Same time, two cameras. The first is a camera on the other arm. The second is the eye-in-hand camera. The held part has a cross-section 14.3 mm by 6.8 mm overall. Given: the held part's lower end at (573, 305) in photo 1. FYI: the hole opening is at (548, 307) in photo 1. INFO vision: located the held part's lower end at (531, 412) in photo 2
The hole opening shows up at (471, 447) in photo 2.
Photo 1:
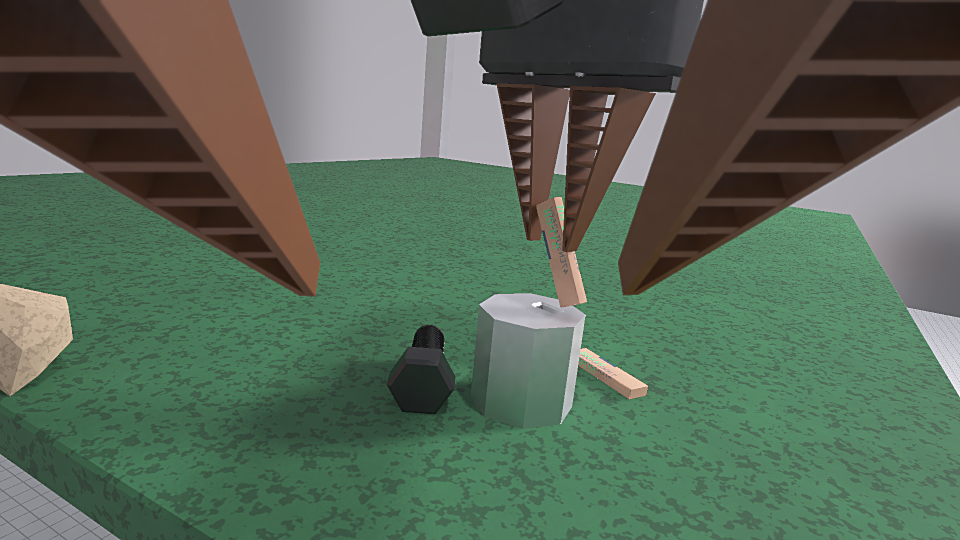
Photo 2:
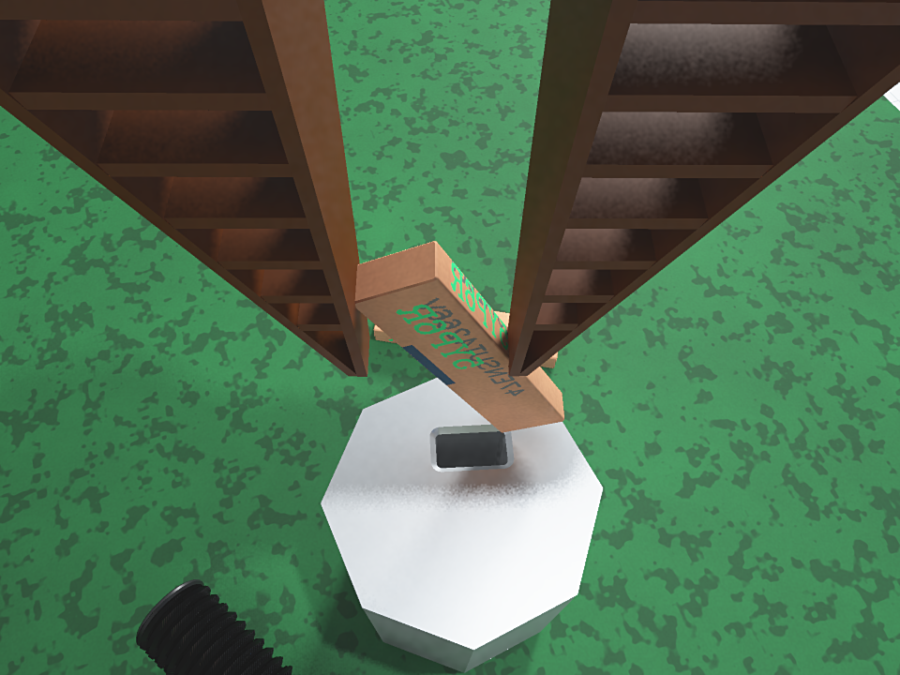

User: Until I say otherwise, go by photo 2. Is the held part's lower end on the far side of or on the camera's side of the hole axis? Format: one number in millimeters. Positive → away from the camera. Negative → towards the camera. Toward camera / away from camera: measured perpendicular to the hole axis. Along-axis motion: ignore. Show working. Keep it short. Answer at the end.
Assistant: Photo 2: leading end at (531, 412), hole at (471, 447)
Photo 1: leading end at (573, 305), hole at (548, 307)
Let g be the gap along the axis, d the offset away from photo 2's camera, and s the offset to the right in photo 2
s ≈ 10.9 mm
In photo 2 it looks 8.8 mm out along the axis: 0.36 g + 0.93 d - 0.09 s = 8.8
In photo 1 it looks 3.3 mm out along the axis: 0.95 g + 0.18 d - 0.26 s = 3.3
Solving: g = 4.8 mm, d = 8.7 mm
So: +8.7
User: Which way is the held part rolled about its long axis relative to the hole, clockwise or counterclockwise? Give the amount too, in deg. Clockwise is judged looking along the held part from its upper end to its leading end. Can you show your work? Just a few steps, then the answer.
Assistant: Across its leading end, its midline runs from (499, 418) to (563, 406)
Matched to the hole, that would run from (499, 420) to (563, 404)
So it's rolled about 3° clockwise
So: clockwise, 3°
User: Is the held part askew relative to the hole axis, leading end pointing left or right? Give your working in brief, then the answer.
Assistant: Leading end at (531, 412)
50 mm back along its center line: (420, 301)
If it were straight, that would be at (570, 274)
The difference has a component of 141.9 px left
At about 6.62 px/mm, that's 141.9 / 6.62 = 21.4 mm
Its upper end leans asin(21.4 / 50) = 25° that way, so its leading end points right
So: right
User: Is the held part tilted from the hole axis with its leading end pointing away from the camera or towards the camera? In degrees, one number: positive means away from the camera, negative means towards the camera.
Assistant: +8
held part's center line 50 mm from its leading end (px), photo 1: (552, 216)
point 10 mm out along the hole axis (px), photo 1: (550, 290)
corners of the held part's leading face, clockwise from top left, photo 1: (559, 308), (568, 305), (587, 302), (579, 304)
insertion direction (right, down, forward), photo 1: [-0.09, 0.96, 0.27]
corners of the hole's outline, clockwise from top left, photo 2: (435, 432), (505, 428), (508, 462), (436, 466)
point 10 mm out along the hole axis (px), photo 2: (473, 429)
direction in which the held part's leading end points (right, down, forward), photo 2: [0.43, 0.42, 0.80]
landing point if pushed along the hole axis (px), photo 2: (528, 421)
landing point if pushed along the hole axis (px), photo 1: (572, 313)
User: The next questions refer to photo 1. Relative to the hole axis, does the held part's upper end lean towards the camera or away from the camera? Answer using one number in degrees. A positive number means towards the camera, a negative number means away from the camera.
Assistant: -17
